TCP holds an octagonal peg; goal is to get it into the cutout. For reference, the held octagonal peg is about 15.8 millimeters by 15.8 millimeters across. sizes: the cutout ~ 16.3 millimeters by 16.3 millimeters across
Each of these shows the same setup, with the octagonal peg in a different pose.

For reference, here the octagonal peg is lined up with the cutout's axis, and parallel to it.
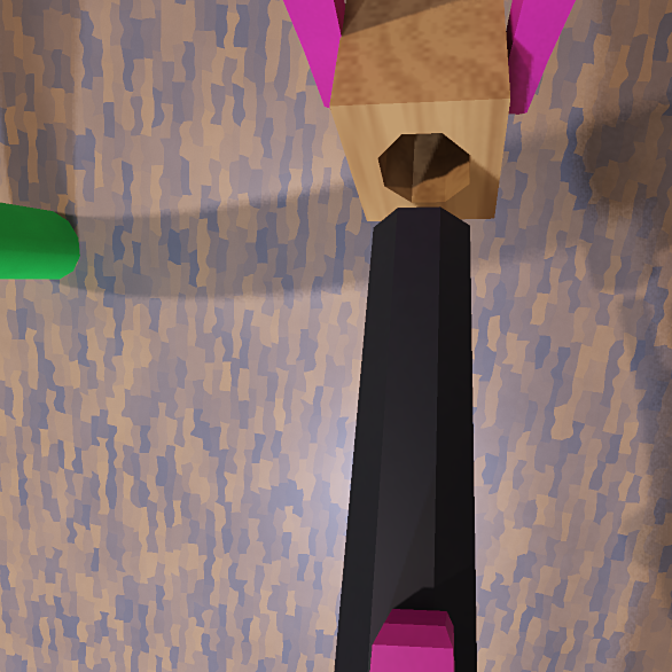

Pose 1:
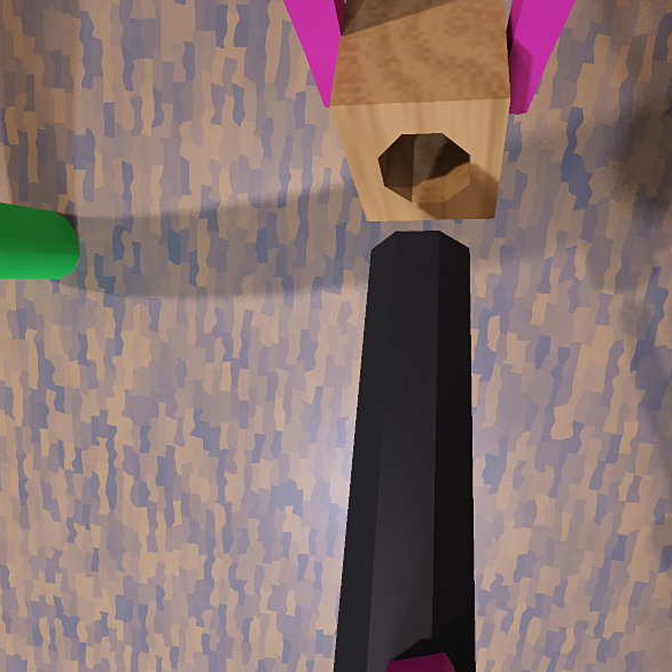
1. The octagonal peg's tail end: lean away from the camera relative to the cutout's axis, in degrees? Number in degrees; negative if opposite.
0
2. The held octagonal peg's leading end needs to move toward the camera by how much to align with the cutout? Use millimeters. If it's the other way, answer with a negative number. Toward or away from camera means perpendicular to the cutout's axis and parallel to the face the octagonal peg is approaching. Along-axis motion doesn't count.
0.2
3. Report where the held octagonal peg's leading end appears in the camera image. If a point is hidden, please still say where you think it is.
(421, 260)
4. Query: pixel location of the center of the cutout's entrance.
(425, 171)
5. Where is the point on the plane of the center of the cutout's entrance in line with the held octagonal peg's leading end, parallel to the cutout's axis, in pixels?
(424, 172)
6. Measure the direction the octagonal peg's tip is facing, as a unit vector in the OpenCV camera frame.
[0.02, -0.93, 0.36]
